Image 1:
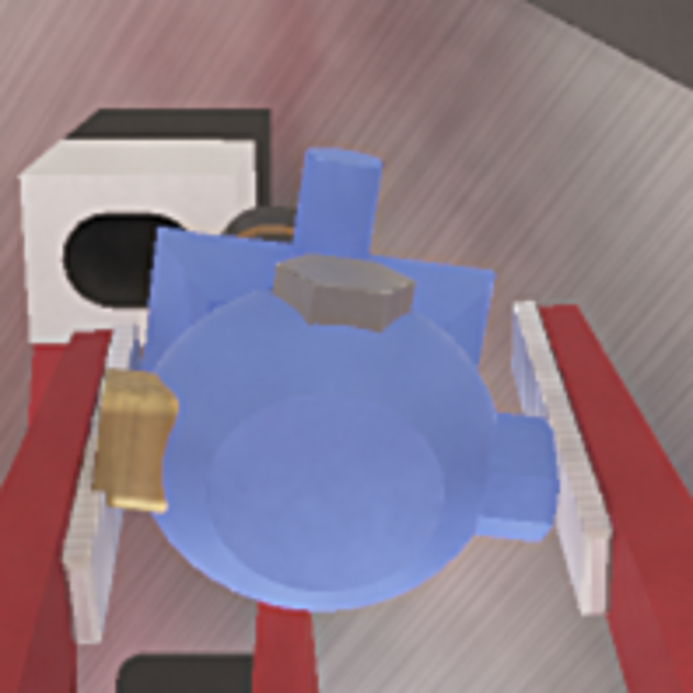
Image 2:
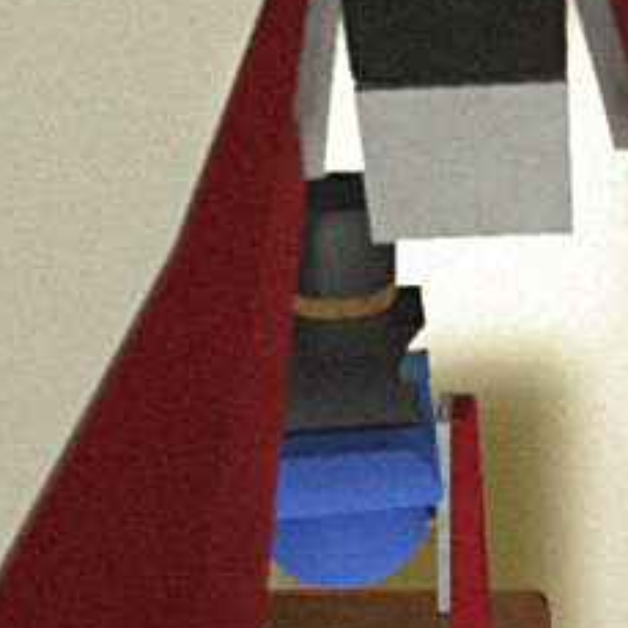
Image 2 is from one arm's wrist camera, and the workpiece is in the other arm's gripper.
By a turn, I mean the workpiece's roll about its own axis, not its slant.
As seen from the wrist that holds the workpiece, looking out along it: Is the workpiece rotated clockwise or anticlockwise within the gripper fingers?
clockwise
